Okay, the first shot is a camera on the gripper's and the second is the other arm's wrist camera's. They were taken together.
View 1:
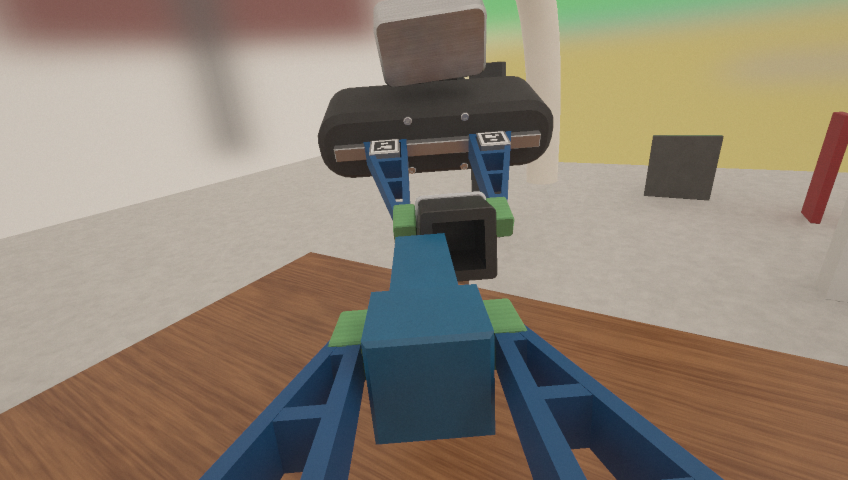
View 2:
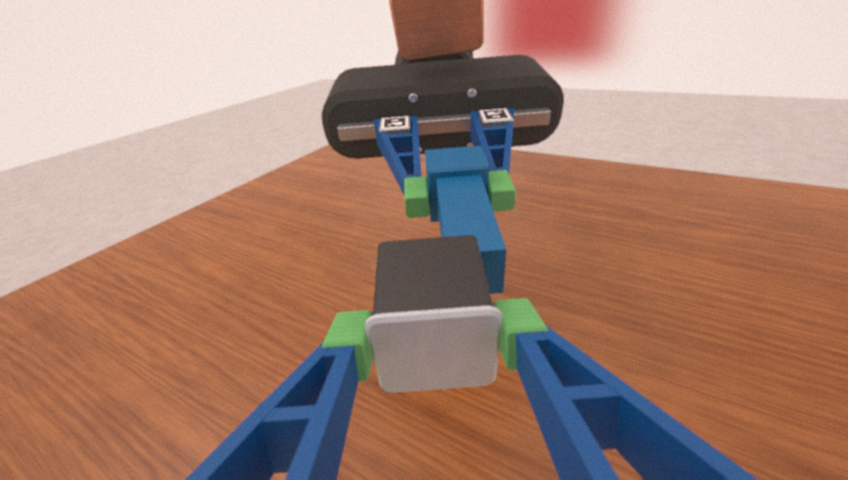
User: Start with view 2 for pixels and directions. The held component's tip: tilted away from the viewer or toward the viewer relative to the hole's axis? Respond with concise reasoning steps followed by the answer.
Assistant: Tip at (476, 274)
50 mm back along its center line: (459, 198)
If it were straight, that would be at (459, 192)
The difference has a component of 6.0 px away from the viewer
At about 1.95 px/mm, that's 6.0 / 1.95 = 3.1 mm
Its tail end leans asin(3.1 / 50) = 4° that way, so its tip points toward the viewer
=> toward
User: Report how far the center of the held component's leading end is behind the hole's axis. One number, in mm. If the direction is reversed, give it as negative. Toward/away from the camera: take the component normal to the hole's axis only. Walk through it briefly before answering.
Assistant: View 2: tip at (476, 274), hole at (429, 273)
View 1: tip at (421, 257), hole at (459, 246)
Let g be the gap along the axis, d the offset away from view 2's camera, and s the offset to the right in view 2
s ≈ 14.8 mm
In view 2 it looks -1.5 mm out along the axis: 0.7 g - 0.71 d + 0.06 s = -1.5
In view 1 it looks -1.7 mm out along the axis: 0.31 g + 0.87 d - 0.39 s = -1.7
Solving: g = 1.0 mm, d = 4.3 mm
=> 4.3
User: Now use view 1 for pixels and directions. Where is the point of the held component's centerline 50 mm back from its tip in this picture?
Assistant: (426, 326)
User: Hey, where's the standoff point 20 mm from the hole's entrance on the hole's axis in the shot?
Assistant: (466, 263)
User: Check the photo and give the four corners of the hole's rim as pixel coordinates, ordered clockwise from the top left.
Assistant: (431, 223), (484, 219), (486, 268), (435, 272)
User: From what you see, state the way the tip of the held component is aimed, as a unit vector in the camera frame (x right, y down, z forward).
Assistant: [-0.03, -0.33, 0.94]
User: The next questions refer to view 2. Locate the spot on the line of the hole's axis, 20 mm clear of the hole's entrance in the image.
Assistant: (426, 234)
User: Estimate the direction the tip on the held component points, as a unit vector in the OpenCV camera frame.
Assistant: [0.04, 0.58, -0.81]
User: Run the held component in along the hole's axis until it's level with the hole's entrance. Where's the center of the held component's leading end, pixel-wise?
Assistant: (476, 276)
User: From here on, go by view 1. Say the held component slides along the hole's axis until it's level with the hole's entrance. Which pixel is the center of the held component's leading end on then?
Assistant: (421, 256)
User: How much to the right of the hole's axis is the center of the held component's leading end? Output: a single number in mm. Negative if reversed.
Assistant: -15.4
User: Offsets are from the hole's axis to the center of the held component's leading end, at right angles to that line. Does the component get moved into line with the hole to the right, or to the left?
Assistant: right
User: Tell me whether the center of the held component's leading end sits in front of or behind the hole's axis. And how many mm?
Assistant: behind, 0.5 mm
